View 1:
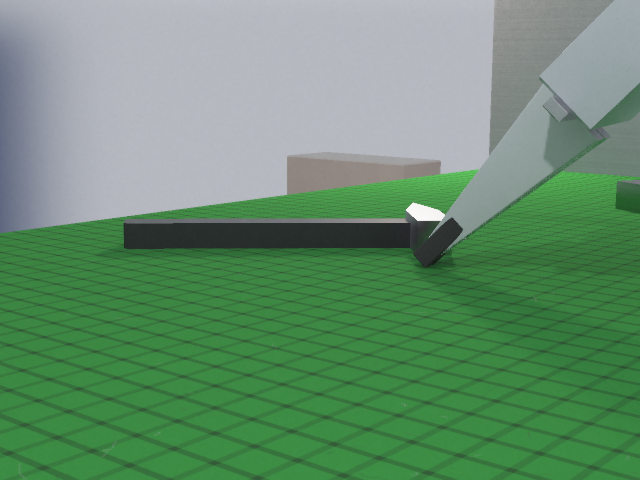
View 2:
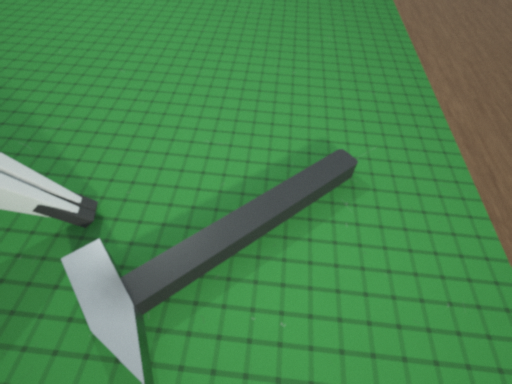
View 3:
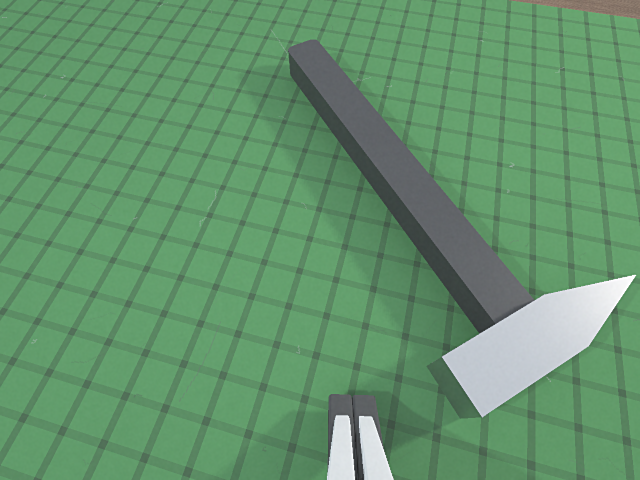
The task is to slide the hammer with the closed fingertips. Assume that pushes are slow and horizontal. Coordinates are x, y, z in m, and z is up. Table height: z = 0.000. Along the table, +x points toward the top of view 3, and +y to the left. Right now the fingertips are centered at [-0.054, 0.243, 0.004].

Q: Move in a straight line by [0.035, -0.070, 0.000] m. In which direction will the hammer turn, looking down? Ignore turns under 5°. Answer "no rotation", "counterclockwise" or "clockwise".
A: counterclockwise
